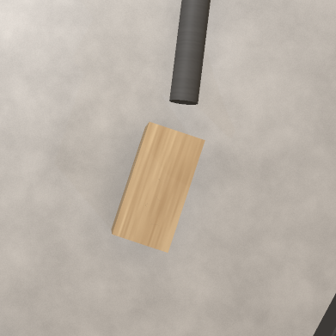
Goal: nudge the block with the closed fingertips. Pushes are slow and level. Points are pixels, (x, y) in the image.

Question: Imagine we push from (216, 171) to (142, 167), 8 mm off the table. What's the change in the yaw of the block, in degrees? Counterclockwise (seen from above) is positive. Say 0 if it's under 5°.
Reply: 42
